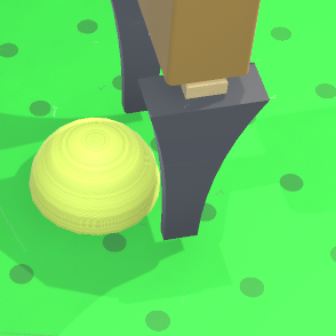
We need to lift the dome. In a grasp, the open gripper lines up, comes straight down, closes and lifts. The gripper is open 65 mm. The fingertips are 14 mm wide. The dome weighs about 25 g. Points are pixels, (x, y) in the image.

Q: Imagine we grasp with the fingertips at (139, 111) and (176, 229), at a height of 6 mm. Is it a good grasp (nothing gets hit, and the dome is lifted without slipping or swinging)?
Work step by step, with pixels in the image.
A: Way in: clear.
The fingers overlap it by 13 mm from their tips.
They meet a corner or a slope.
That's too steep for friction to hold.
Answer: No
